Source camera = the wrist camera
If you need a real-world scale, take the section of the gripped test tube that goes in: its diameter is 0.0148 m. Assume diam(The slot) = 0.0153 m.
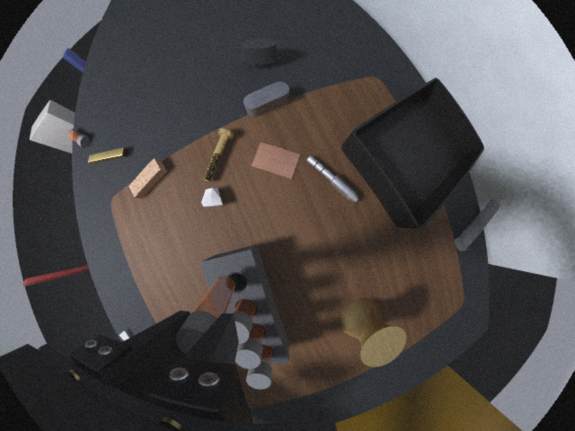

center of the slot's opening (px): x=237, y=282
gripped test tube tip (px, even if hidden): x=225, y=284
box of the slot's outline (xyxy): [227, 273, 246, 292]
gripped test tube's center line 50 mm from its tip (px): x=206, y=322
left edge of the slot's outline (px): x=227, y=282
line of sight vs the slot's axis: 23°
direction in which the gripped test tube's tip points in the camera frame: [-0.09, -0.06, 0.99]
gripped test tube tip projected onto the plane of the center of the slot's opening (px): x=230, y=279

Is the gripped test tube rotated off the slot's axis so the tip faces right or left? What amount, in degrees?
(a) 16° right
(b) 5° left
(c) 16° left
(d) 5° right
b

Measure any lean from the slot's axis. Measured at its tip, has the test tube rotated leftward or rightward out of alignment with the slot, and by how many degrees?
Leftward, 5°

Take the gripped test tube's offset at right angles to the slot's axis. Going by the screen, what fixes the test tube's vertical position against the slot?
Bring it lower

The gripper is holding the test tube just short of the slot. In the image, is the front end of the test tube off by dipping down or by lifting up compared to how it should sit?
up

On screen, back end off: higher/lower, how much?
Lower, 5°

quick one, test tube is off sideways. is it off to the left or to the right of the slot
to the left

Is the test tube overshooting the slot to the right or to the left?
left
